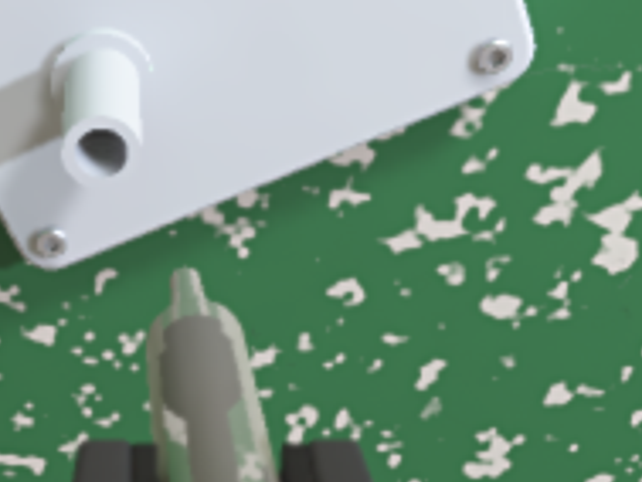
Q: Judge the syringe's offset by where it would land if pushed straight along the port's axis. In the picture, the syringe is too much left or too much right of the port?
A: Too much right
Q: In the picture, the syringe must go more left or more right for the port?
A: More left
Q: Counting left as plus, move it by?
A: 10 mm
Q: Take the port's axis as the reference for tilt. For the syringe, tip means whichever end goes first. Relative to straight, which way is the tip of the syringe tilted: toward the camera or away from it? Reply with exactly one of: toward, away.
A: away
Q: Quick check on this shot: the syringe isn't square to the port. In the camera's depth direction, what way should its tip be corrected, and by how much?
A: Toward the camera, 14.0°
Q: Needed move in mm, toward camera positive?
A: 6 mm
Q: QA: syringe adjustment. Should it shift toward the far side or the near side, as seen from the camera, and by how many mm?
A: Near side, 6 mm
